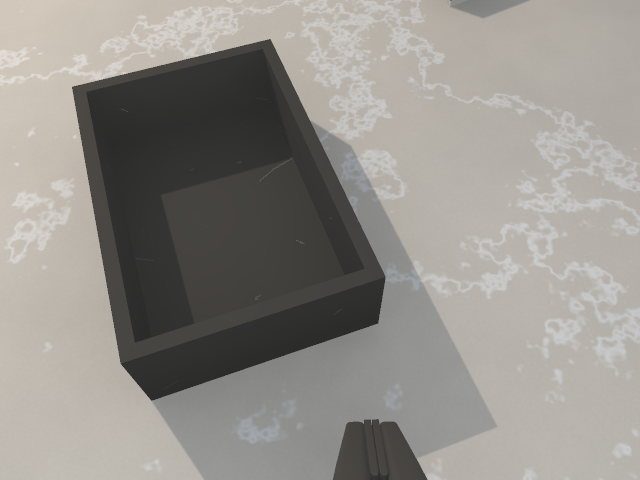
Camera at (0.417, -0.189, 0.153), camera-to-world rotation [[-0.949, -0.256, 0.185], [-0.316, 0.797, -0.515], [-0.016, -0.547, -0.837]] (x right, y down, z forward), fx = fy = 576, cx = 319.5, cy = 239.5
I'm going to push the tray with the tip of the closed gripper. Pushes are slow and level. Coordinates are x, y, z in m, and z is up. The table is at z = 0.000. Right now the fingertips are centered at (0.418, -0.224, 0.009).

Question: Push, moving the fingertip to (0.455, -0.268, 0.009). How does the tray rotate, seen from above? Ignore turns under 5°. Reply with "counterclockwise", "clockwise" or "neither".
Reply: counterclockwise
